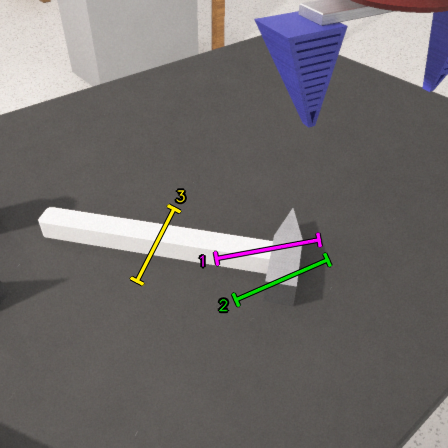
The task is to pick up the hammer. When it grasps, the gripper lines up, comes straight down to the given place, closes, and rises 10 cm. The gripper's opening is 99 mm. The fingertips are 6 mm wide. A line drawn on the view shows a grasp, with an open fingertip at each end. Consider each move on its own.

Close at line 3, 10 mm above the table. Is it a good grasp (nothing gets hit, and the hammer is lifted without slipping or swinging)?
No.

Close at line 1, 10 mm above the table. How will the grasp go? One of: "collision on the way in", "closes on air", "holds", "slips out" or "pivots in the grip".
collision on the way in
